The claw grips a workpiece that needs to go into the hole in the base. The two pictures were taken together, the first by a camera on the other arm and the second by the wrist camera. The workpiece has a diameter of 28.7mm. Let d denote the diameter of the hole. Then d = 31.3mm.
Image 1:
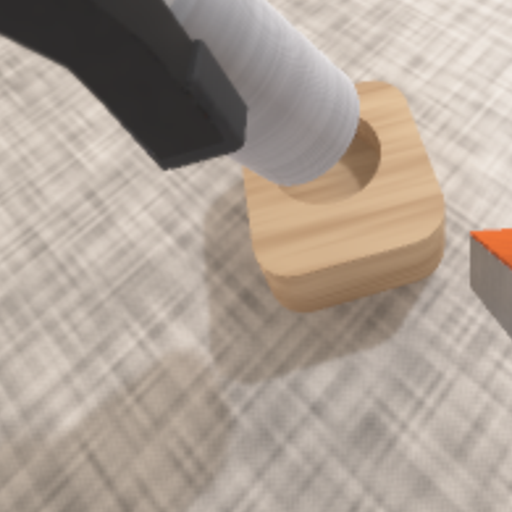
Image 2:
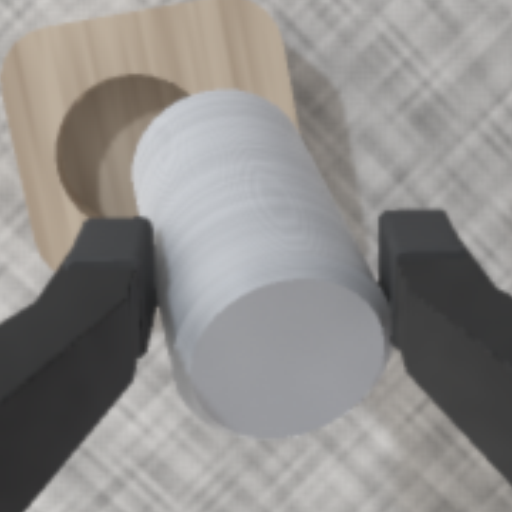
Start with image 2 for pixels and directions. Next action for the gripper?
Swing the workpiece's back end 7.5 deg left and 23.6 deg toward the top of the picture, pivoting on its tip. Move the workpiece 0.0147 m left. Then push it straight in.
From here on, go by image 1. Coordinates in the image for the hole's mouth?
(325, 154)
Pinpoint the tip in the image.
(307, 126)
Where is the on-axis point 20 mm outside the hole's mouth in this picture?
(315, 110)
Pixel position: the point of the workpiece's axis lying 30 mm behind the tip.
(223, 64)
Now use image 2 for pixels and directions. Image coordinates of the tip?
(217, 164)
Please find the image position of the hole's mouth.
(137, 154)
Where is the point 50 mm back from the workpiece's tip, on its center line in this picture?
(282, 342)
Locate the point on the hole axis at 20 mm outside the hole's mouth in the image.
(132, 160)
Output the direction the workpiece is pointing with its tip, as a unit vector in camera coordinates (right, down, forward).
[-0.24, -0.50, 0.83]
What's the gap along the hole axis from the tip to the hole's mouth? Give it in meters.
0.0327 m
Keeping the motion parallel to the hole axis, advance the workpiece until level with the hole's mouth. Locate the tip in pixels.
(212, 154)
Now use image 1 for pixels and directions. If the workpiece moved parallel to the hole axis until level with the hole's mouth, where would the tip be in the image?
(326, 201)
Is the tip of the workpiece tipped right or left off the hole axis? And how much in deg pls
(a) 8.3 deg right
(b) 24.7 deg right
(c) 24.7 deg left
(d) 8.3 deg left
b
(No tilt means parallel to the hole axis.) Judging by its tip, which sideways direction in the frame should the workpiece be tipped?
Left
